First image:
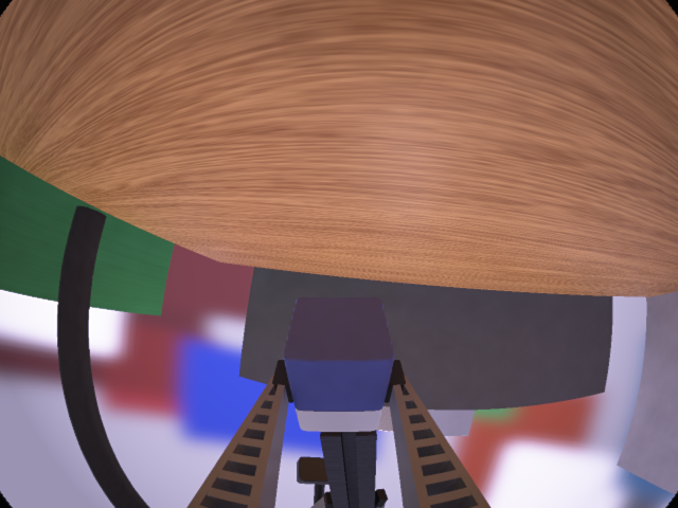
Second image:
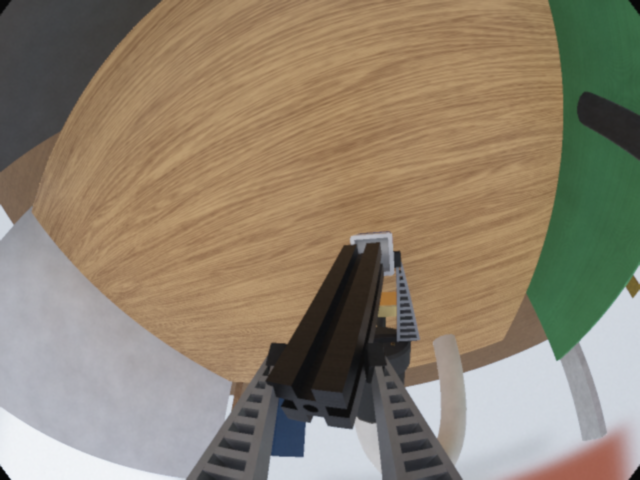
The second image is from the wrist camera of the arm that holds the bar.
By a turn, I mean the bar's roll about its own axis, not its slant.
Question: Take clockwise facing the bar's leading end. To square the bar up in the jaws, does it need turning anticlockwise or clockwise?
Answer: anticlockwise
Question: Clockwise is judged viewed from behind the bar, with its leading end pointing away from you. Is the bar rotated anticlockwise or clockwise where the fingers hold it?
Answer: anticlockwise
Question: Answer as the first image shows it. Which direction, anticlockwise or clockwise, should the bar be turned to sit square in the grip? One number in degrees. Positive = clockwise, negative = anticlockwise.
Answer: -12
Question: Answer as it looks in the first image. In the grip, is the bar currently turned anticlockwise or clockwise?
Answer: clockwise
